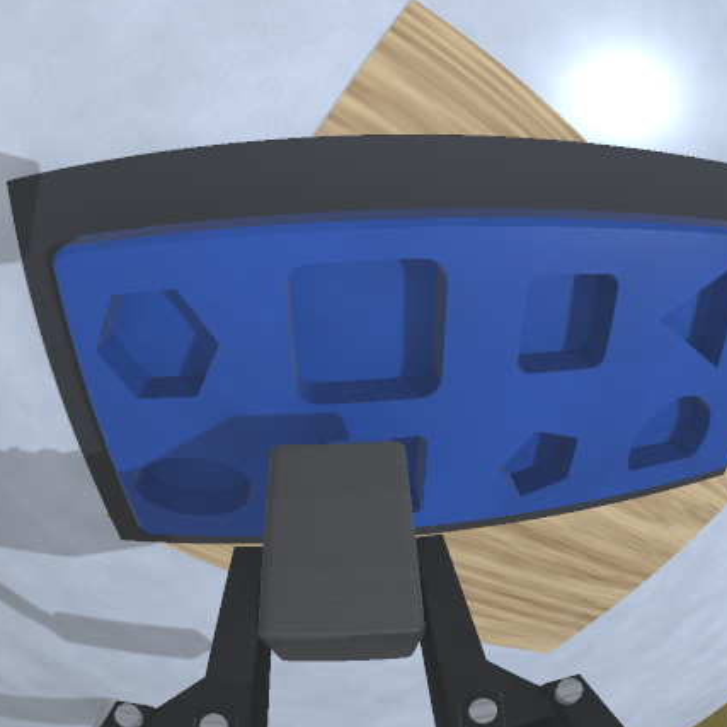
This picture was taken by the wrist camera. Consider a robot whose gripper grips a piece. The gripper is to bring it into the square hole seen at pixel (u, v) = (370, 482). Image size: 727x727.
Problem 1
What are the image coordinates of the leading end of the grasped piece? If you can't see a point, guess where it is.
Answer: [339, 477]
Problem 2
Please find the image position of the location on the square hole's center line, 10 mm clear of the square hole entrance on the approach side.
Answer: [373, 506]
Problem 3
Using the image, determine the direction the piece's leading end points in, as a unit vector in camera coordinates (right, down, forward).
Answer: [-0.03, -0.66, 0.75]
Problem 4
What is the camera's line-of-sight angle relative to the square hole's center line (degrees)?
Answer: 43
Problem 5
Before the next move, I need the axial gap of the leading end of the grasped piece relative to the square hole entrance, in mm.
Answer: 13.0
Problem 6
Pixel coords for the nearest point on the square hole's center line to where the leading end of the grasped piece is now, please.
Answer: [374, 513]
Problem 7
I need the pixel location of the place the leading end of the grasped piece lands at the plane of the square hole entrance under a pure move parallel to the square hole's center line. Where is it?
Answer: [338, 446]
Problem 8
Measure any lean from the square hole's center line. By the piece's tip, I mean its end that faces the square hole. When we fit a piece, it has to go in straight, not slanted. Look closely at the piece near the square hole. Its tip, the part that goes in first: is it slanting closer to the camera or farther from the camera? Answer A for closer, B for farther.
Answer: A
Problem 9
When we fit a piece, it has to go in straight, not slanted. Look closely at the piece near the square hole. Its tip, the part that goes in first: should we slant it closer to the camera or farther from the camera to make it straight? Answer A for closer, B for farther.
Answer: B
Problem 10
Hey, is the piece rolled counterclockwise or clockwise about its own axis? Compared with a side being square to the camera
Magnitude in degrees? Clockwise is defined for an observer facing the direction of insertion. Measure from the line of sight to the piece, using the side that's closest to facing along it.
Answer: 2° counterclockwise
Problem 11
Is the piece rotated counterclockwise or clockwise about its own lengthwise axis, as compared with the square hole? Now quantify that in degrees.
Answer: 0°
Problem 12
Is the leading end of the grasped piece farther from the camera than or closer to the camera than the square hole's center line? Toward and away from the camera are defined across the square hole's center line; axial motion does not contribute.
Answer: closer
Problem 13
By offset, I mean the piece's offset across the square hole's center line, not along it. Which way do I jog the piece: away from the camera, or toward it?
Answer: away
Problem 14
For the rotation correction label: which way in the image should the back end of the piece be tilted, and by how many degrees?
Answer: Right, 3°
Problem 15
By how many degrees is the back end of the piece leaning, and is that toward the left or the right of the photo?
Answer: 3°, toward the left.
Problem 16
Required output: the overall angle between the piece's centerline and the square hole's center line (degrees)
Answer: 17
